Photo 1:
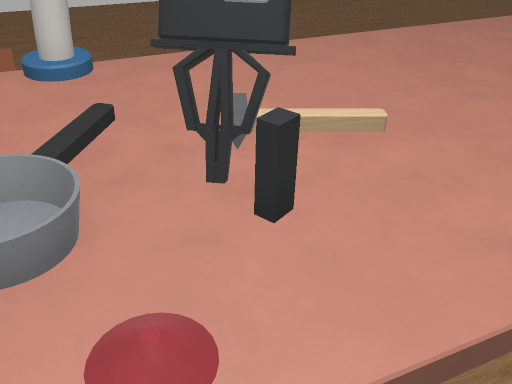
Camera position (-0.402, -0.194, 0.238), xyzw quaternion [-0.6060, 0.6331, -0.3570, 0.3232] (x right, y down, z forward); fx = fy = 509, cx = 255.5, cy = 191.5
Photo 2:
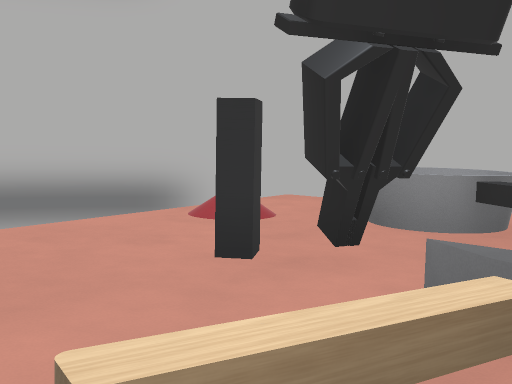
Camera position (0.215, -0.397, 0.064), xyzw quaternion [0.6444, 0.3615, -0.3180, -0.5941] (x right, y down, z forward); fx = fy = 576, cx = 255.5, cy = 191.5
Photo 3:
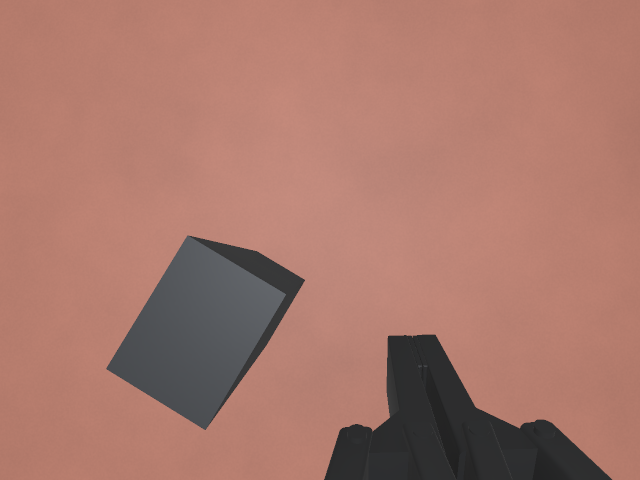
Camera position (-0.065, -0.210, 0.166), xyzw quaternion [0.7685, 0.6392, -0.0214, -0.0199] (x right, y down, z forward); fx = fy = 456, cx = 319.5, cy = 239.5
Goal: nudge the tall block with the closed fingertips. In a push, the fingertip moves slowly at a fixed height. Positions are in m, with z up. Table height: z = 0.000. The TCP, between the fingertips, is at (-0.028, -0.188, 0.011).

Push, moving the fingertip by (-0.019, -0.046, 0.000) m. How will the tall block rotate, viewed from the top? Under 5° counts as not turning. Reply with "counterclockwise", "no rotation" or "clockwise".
clockwise

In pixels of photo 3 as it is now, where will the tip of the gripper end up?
(263, 332)

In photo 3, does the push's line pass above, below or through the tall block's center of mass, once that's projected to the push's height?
Below it

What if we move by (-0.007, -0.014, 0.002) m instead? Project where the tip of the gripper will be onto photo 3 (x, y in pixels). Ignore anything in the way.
(365, 350)
